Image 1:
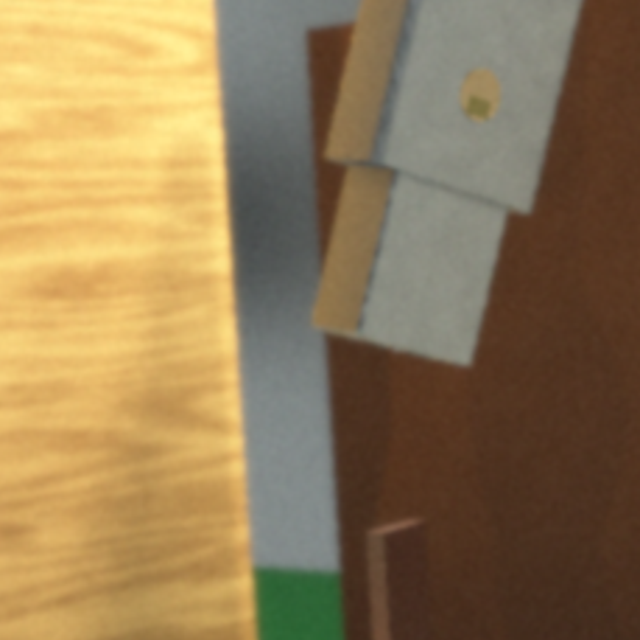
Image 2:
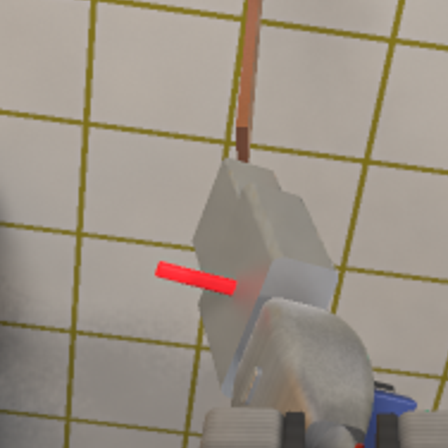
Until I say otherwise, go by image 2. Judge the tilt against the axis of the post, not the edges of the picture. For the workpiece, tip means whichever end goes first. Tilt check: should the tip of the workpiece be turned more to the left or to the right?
right
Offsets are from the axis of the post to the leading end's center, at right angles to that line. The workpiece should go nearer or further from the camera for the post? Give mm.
Further, 1.4 mm.
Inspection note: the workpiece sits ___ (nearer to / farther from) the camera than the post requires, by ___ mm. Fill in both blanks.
Nearer to, 1.4 mm
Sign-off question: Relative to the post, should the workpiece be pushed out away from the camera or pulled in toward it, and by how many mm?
Out away from the camera, 1.4 mm
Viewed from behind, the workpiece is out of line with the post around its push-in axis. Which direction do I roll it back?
Counterclockwise
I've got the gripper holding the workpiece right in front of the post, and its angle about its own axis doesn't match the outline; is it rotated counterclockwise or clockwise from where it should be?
It's rotated 22° clockwise from where it should be.
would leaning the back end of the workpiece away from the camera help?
yes
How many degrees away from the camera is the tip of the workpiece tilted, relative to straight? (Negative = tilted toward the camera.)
13°
